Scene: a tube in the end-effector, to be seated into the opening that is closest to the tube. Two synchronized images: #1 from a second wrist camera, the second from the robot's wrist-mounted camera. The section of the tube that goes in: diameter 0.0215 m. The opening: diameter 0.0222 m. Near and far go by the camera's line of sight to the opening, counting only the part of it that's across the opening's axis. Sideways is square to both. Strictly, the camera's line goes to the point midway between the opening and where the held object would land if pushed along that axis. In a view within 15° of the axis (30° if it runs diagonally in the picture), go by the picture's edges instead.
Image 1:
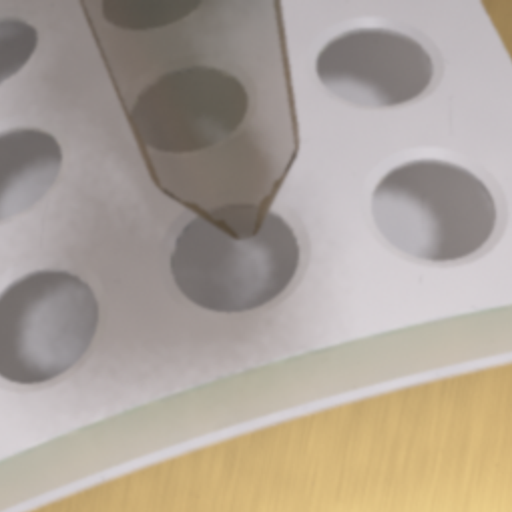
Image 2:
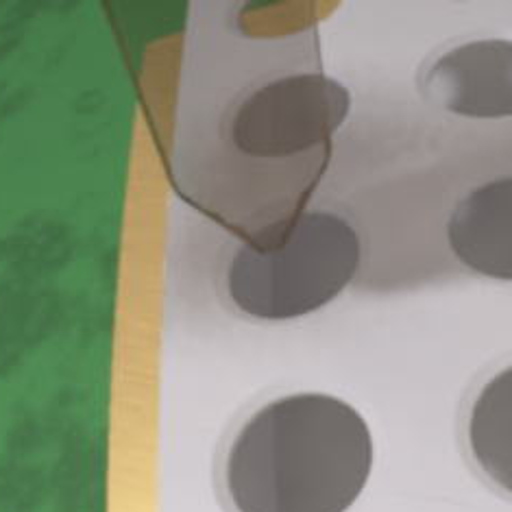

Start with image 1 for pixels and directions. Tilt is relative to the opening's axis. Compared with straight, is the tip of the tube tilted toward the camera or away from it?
The tip is tilted 11° toward the camera.

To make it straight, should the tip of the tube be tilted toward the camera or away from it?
The tip should be tilted 11° away from the camera.

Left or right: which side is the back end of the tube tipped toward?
Left

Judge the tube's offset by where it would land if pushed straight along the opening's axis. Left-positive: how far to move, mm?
2.5 mm
